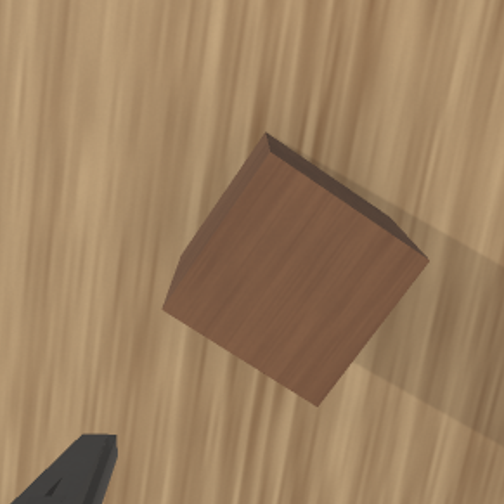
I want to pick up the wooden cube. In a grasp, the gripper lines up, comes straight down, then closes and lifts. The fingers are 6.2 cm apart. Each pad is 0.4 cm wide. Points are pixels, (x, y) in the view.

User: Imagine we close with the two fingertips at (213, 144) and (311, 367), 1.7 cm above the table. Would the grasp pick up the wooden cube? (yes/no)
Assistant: yes
